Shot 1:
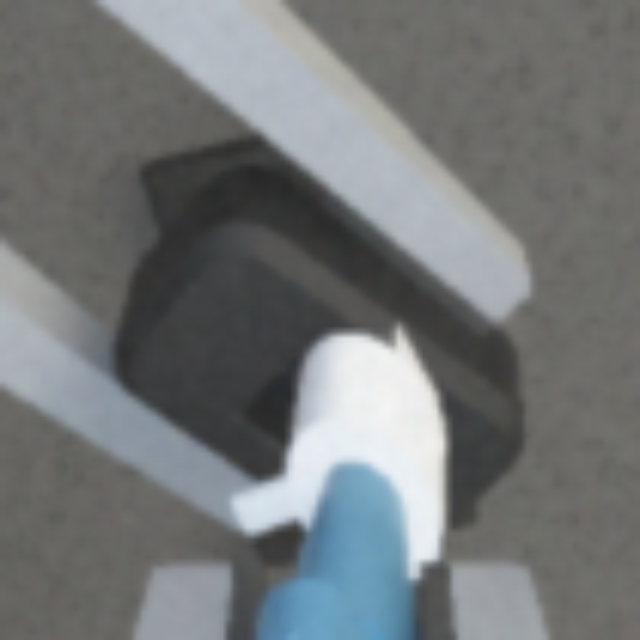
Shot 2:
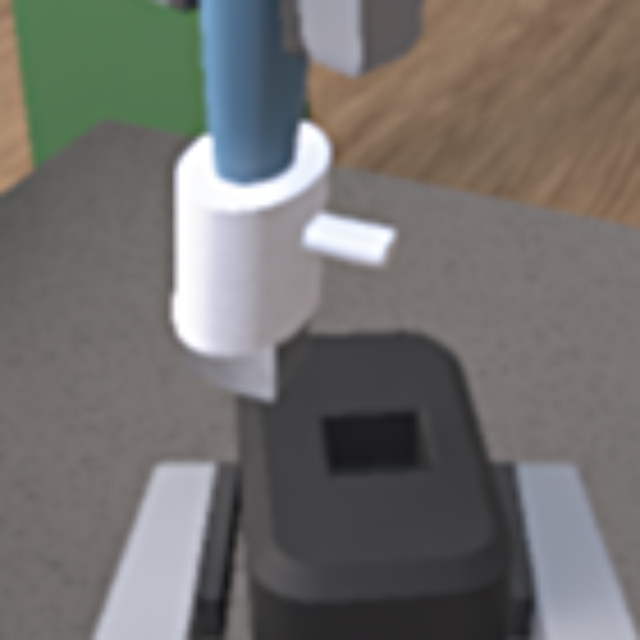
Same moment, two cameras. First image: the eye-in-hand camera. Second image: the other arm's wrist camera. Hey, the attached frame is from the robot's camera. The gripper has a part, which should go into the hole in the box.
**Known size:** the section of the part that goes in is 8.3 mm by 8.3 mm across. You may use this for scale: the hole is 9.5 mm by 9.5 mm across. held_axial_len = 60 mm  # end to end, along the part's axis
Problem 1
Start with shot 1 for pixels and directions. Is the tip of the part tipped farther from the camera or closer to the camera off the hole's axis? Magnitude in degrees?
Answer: 3 degrees closer
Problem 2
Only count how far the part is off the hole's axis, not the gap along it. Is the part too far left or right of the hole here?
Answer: right
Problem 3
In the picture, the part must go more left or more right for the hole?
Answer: More left
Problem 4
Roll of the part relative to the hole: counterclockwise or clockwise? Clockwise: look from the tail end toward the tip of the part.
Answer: Clockwise
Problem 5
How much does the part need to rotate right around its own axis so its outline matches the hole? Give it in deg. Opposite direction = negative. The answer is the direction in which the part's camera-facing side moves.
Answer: -26
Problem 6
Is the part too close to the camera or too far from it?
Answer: Too close
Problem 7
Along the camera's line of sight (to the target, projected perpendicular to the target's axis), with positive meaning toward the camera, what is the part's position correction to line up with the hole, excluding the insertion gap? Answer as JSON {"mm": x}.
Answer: {"mm": -10}
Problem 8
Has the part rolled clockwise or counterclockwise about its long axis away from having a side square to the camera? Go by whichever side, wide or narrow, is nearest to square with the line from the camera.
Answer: Counterclockwise
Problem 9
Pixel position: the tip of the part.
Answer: (376, 375)
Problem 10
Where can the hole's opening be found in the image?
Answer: (307, 413)
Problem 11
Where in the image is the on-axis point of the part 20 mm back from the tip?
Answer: (365, 501)
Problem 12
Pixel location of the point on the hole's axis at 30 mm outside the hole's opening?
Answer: (292, 589)
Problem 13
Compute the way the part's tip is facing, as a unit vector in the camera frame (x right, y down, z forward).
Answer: [0.08, -0.46, 0.88]
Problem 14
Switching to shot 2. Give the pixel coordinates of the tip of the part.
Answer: (247, 366)
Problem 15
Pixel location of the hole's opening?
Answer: (376, 439)
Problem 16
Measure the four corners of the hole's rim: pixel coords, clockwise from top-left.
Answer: (321, 412), (419, 407), (434, 467), (330, 473)
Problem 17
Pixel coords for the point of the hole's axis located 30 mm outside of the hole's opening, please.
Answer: (381, 152)
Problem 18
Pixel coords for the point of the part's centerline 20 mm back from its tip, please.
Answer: (254, 167)
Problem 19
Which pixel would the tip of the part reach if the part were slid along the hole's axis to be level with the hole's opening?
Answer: (250, 450)
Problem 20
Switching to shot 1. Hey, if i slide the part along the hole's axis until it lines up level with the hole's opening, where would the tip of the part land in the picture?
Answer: (377, 326)
